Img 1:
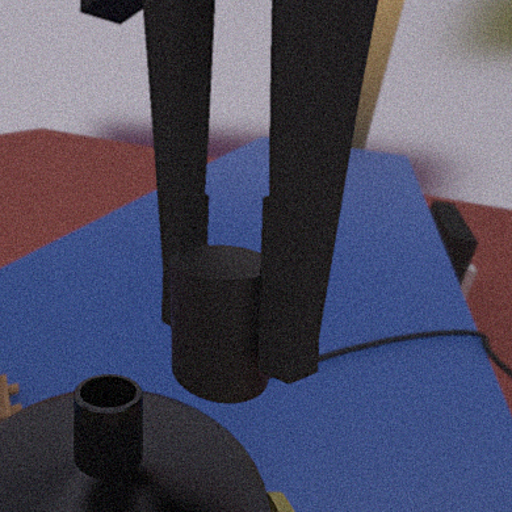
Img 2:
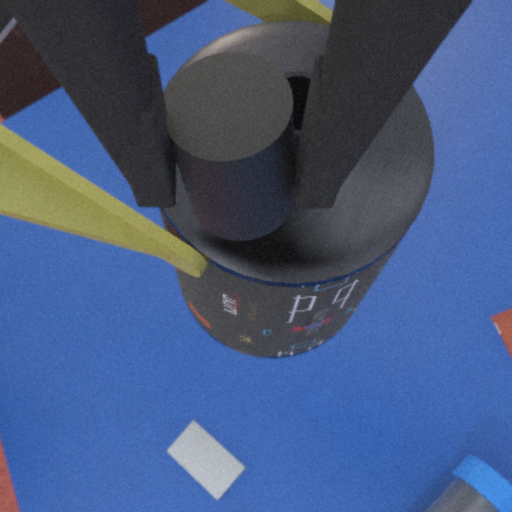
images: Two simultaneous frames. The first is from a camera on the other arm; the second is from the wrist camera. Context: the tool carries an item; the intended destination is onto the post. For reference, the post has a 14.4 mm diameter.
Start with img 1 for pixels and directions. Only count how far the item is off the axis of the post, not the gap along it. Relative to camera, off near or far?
Far

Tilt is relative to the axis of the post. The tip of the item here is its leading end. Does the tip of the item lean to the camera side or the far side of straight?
It leans to the far side, by 9°.

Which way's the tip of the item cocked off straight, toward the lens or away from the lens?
Away

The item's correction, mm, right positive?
-22.9 mm
